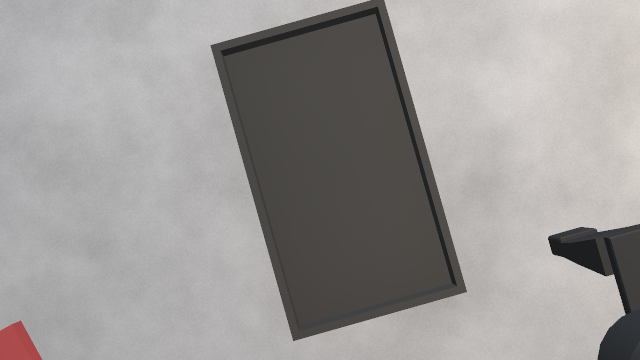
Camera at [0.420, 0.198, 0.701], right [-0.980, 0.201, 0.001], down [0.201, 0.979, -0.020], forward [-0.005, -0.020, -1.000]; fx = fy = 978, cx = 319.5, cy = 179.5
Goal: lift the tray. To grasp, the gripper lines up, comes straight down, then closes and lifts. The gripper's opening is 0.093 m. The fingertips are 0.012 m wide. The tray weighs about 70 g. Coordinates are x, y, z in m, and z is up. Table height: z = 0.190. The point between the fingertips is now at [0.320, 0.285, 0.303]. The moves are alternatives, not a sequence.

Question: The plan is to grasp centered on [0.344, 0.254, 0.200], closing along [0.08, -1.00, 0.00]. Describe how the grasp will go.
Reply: The fingers miss it, and close on air.

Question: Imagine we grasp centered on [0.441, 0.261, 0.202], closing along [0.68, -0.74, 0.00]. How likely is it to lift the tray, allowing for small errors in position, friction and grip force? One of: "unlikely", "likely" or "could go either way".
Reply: unlikely

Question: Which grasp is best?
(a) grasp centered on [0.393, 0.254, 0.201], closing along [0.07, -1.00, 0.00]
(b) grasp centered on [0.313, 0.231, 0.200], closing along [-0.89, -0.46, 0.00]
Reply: (a)

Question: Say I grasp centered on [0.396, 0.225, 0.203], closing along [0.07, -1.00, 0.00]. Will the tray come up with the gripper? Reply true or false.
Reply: true

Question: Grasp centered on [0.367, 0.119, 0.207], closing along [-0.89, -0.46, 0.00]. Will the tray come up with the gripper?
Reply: Yes.

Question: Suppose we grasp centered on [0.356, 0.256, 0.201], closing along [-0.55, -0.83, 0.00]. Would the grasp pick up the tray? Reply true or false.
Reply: false
